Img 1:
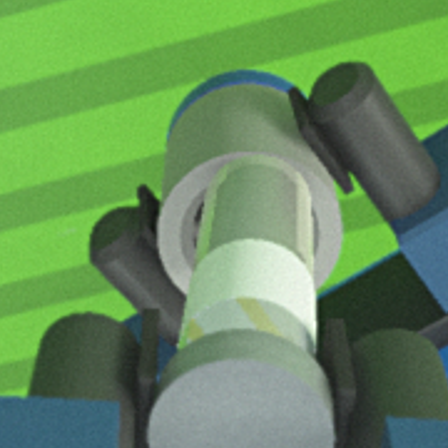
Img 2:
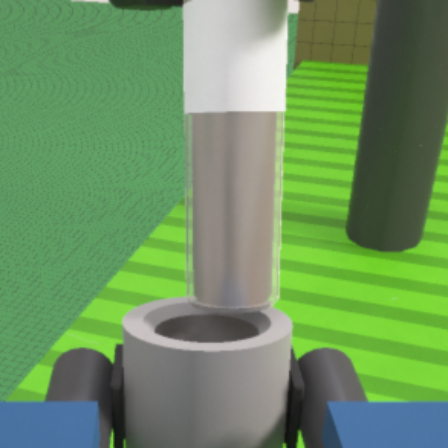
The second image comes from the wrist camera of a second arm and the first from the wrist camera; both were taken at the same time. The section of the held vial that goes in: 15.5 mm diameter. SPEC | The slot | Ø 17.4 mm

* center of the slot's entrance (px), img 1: (249, 237)
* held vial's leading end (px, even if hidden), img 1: (257, 202)
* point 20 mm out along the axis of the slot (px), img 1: (252, 304)
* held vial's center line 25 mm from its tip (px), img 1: (252, 277)
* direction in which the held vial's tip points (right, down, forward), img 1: [0.09, -0.49, 0.87]
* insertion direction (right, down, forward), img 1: [0.03, -0.53, 0.85]
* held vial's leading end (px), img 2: (232, 303)
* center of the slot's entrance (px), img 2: (206, 320)
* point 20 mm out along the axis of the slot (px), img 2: (209, 197)
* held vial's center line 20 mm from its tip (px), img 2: (233, 182)
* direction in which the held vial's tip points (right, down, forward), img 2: [0.02, 0.95, 0.31]
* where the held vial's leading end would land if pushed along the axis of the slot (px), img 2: (231, 311)
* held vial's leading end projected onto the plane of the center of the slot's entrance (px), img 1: (257, 198)
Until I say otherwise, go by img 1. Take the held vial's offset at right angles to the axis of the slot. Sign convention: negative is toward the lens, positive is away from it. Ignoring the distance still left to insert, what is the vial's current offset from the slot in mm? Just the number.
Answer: -6
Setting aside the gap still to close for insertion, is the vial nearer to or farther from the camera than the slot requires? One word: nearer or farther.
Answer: nearer
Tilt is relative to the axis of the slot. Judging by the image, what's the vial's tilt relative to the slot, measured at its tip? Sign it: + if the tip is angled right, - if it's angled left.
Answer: 3°
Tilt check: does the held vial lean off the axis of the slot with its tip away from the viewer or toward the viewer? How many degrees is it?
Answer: 3° away
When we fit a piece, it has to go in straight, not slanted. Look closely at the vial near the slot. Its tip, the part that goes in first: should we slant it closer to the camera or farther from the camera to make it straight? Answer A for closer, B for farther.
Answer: A
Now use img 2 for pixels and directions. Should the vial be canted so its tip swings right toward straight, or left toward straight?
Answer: Left
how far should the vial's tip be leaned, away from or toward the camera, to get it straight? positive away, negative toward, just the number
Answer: +4°
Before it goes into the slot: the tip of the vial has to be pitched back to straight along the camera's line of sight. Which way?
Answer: Away from the lens
